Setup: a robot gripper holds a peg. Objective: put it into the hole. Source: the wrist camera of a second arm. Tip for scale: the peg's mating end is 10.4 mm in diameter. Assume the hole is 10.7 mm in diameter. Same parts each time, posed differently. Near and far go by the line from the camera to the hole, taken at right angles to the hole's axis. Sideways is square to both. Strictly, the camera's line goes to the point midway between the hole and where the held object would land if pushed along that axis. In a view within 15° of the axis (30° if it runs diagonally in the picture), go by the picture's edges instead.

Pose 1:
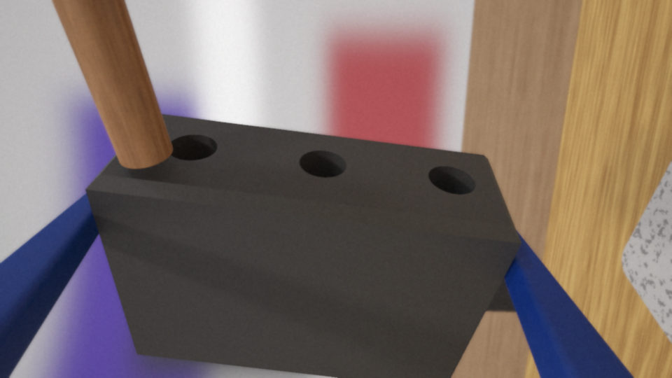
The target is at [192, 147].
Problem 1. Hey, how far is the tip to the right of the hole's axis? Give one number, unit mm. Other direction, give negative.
-9.3
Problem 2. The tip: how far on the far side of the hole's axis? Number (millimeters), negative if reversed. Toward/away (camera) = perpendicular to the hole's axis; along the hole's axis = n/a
-5.7

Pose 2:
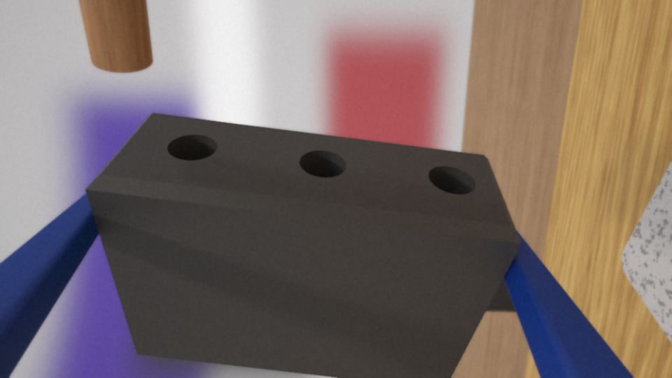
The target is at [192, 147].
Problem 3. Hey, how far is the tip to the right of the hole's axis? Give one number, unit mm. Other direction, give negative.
-10.5
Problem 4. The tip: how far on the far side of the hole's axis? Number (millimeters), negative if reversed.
-0.8

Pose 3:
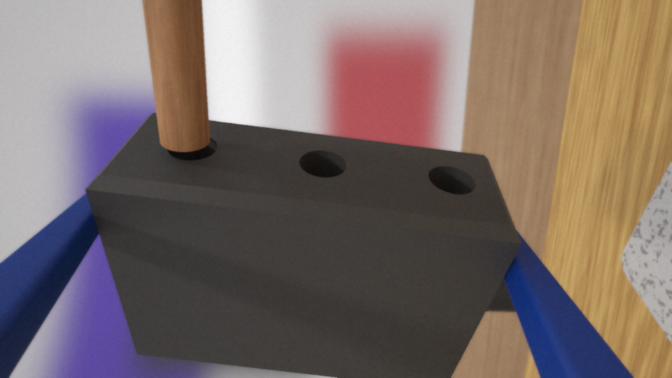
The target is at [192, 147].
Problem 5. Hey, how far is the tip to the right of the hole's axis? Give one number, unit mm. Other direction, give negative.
-1.4
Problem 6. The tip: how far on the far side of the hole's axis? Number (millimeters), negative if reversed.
-0.6

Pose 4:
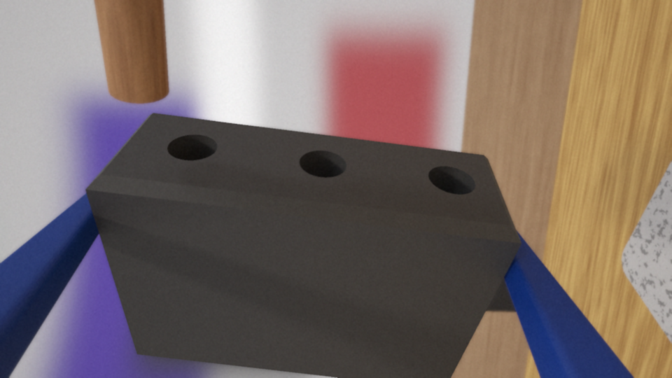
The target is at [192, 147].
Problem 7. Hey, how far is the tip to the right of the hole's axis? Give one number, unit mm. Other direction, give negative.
-8.5
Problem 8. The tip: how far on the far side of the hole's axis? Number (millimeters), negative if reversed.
-4.7
